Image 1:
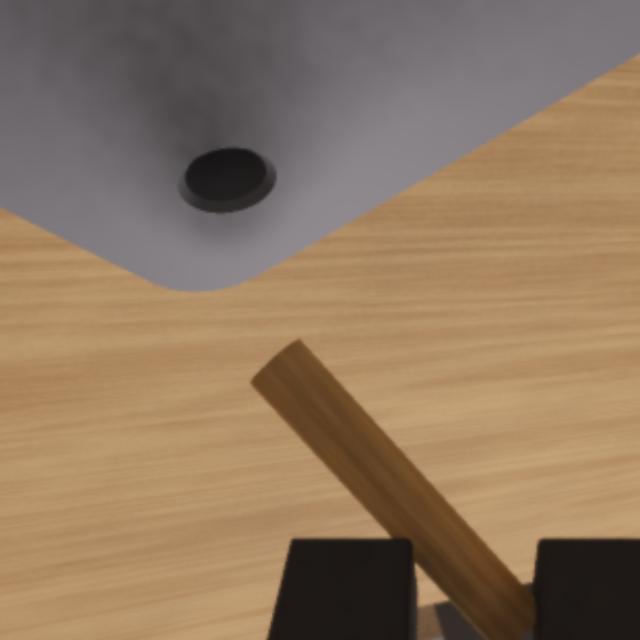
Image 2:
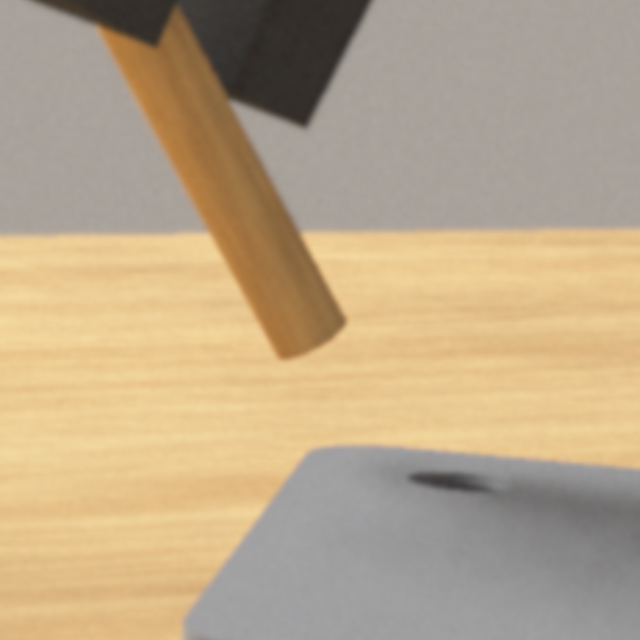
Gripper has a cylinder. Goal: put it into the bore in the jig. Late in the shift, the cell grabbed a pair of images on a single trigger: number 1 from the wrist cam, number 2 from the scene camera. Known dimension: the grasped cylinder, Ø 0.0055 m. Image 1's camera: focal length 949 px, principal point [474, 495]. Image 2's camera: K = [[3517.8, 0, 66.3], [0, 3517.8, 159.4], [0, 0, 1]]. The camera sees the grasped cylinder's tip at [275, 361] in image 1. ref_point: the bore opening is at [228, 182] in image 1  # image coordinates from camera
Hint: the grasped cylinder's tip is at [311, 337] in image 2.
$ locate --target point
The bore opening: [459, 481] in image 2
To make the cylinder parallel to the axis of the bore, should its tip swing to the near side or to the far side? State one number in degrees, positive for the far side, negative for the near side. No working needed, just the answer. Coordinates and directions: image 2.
-14
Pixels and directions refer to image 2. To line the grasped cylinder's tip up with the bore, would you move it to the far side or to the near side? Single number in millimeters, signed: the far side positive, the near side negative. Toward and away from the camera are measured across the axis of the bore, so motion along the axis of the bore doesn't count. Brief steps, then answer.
Image 2: tip at [311, 337], bore at [459, 481]
Image 1: tip at [275, 361], bore at [228, 182]
Let g be the gap along the axis, d the offset away from image 2's camera, and s the offset to the right in image 2
s ≈ -10.6 mm
In image 2 it looks 9.0 mm out along the axis: 0.98 g + 0.17 d = 9.0
In image 1 it looks -0.1 mm across the axis (right is positive): -0.82 d - 0.57 s = -0.1
Solving: g = 7.9 mm, d = 7.5 mm
=> -7.5
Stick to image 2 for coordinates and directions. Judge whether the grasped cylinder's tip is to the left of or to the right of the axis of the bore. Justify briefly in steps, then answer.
Tip at [311, 337], bore at [459, 481]
Gap along the axis ≈ 7.9 mm
Pushed straight in, it lands at [303, 450]
Its miss has a component of 157.6 px left
Scale that way ≈ 14.86 px/mm
Offset = 157.6 / 14.86 = 10.6 mm
=> left
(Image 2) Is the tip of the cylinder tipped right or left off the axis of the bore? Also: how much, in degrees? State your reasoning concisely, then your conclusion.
Tip at [311, 337]
20 mm back along its center line: [176, 89]
If it were straight, that would be at [331, 47]
The difference has a component of 149.0 px left
At about 14.79 px/mm, that's 149.0 / 14.79 = 10.1 mm
Its back end leans asin(10.1 / 20) = 30° that way, so its tip points right
=> right, 30°
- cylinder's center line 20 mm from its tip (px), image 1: [439, 541]
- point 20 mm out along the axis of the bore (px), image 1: [295, 433]
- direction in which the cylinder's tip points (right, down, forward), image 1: [-0.67, -0.74, -0.11]
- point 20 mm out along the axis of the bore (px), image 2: [481, 182]
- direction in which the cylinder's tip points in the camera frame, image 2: [0.47, 0.85, 0.24]
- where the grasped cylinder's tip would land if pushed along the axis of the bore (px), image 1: [253, 280]
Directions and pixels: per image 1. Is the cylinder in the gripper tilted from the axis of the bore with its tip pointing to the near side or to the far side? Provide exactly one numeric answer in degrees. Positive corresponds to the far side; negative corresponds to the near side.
-19
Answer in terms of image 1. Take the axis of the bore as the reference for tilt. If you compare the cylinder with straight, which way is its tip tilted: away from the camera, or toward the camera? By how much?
Toward the camera, 19 degrees
